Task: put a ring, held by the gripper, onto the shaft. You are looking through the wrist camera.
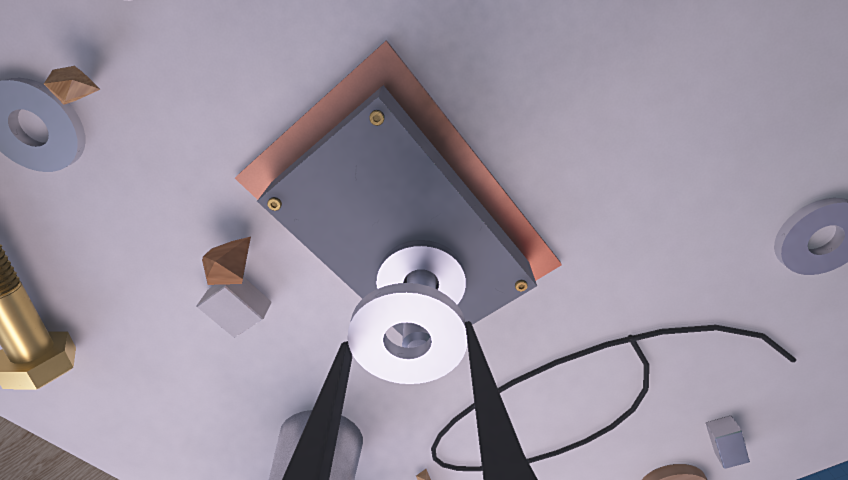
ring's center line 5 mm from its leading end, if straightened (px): [407, 339]
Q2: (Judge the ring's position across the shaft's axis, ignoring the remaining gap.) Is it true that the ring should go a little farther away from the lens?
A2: Yes
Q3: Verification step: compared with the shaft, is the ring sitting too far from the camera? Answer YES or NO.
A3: NO
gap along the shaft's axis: 6.5 mm
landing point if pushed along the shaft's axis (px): [409, 317]
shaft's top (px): [419, 348]
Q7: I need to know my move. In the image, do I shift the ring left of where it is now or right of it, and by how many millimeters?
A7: Right of it, 4.2 mm
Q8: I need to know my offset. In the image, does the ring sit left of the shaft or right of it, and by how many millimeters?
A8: Left of it, 4.2 mm
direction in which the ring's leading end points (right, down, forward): [0.03, -0.50, 0.87]
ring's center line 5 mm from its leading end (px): [407, 339]
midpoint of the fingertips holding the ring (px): [407, 337]
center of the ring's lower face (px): [408, 329]
